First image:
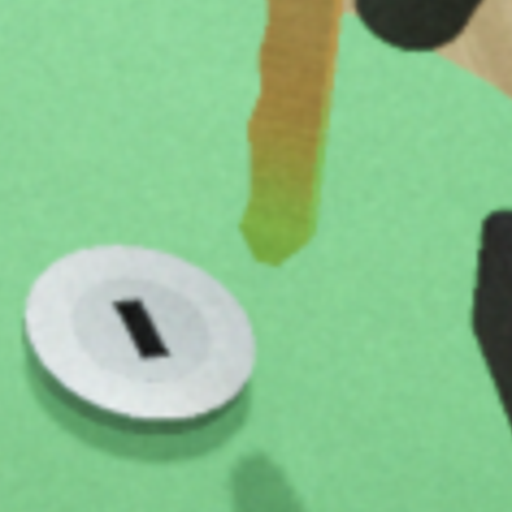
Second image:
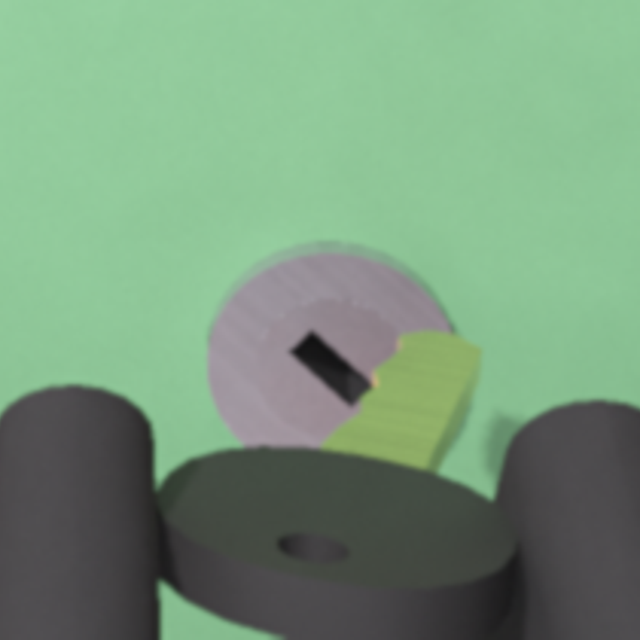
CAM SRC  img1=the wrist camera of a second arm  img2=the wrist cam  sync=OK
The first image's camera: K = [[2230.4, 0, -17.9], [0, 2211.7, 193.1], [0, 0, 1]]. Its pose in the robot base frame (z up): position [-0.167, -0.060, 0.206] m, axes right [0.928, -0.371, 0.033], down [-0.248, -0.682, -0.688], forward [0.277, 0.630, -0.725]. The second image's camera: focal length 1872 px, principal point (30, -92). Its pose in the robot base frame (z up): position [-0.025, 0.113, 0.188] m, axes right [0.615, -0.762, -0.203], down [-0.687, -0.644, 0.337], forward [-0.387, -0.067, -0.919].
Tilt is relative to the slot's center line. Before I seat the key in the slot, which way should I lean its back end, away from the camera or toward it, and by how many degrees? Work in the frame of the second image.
Away from the camera, by 14 degrees.
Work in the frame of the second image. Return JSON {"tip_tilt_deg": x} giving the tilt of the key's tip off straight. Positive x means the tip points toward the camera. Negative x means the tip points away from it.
{"tip_tilt_deg": -14}
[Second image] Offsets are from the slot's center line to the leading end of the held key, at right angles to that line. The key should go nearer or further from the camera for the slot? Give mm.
Further, 5.4 mm.
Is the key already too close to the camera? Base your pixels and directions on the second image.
Yes
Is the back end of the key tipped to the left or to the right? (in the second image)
left
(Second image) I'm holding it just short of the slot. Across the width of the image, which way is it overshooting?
To the right.
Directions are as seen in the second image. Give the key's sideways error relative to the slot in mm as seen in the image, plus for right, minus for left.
+9.1 mm
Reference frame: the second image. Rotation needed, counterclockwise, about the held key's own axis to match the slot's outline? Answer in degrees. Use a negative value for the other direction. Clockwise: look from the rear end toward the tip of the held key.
-40
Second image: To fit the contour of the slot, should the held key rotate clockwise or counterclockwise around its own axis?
Clockwise
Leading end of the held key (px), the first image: (271, 258)
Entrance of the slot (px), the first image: (141, 328)
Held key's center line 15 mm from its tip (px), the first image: (287, 110)
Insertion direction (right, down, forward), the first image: [-0.17, 0.71, 0.68]
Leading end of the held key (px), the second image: (440, 347)
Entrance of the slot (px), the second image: (331, 368)
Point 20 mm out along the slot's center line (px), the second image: (343, 494)
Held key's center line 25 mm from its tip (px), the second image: (388, 441)
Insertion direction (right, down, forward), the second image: [0.11, -0.24, 0.96]
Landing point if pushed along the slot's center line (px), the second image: (430, 299)
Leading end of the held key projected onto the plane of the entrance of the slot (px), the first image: (247, 323)
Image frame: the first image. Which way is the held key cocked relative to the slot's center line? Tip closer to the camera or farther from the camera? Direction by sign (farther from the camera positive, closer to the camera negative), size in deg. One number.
-14
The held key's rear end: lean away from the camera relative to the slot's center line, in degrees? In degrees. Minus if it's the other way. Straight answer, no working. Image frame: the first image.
14
